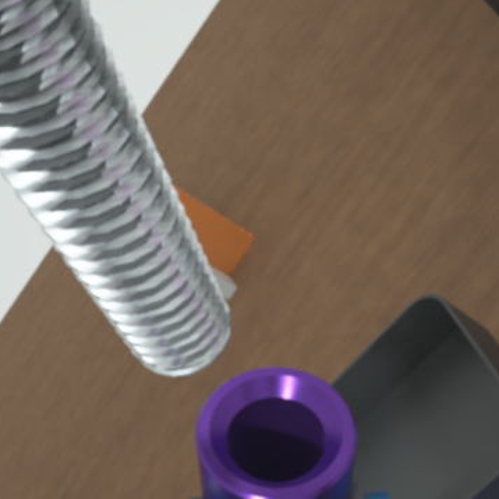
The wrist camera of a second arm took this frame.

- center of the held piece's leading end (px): [183, 332]
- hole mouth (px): [276, 427]
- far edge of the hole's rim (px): [271, 387]
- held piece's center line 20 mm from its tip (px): [123, 229]
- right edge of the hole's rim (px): [326, 423]
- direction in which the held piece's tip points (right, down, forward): [0.20, 0.59, 0.78]
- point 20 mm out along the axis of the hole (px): [276, 311]
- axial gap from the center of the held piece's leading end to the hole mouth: 13.2 mm
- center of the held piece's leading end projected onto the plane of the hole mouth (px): [191, 403]

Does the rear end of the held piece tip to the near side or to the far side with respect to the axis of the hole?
near side

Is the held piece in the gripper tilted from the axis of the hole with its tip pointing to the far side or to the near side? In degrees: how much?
far side, 14 degrees

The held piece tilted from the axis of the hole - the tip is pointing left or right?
right

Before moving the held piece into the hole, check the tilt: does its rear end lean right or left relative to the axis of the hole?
left

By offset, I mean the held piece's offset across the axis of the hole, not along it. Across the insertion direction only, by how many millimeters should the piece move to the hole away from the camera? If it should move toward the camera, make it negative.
-4.5 mm

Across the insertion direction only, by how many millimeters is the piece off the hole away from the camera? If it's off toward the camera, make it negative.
+4.5 mm
